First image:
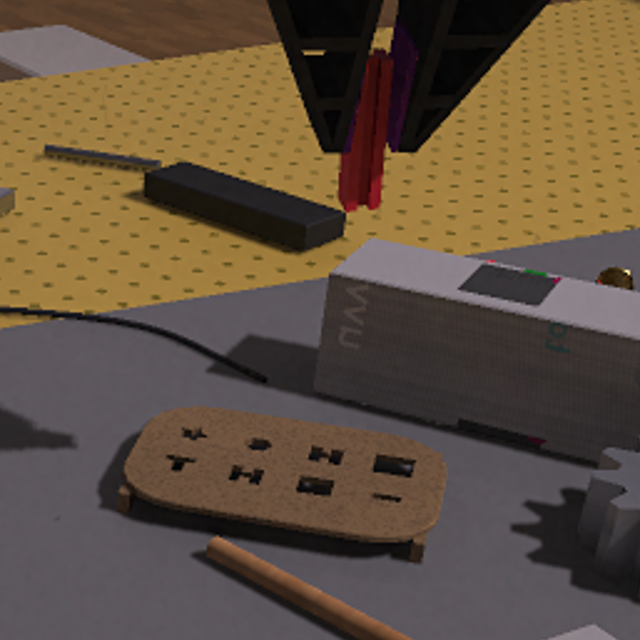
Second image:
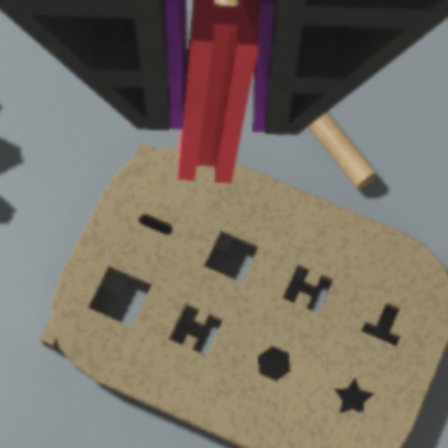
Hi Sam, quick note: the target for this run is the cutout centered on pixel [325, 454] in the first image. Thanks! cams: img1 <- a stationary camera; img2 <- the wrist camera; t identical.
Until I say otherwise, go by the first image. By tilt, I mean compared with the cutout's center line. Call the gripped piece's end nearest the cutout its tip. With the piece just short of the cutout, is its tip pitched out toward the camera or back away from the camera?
Back away from the camera
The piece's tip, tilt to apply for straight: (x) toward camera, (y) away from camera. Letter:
x
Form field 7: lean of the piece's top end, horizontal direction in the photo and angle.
Left, 3°
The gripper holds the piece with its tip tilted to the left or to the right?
The tip is tilted to the right.
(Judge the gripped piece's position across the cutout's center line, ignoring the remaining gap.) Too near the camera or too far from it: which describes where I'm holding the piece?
Too near the camera.
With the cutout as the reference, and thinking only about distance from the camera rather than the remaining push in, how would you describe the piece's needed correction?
Further from the camera
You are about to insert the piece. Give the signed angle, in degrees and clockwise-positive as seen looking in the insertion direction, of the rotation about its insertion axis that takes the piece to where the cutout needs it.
+22°
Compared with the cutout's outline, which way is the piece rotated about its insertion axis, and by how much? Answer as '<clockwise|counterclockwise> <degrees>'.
counterclockwise 22
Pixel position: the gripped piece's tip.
(358, 203)
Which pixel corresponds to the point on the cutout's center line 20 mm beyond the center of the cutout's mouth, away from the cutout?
(335, 384)
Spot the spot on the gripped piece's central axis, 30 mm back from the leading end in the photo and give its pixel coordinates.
(369, 73)
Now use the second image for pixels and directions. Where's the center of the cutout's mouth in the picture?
(196, 329)
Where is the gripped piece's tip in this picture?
(205, 158)
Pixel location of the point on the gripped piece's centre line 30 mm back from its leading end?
(223, 34)
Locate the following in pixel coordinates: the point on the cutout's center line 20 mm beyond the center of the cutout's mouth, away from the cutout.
(193, 300)
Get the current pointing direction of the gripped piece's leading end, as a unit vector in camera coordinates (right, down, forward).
[-0.09, 0.34, 0.94]
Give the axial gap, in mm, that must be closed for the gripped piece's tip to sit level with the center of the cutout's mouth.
68.9 mm
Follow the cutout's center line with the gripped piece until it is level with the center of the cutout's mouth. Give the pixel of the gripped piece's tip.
(212, 299)
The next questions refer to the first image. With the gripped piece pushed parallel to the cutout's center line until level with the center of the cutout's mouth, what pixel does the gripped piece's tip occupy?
(319, 467)
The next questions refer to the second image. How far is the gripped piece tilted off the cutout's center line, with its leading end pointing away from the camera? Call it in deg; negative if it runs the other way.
-4
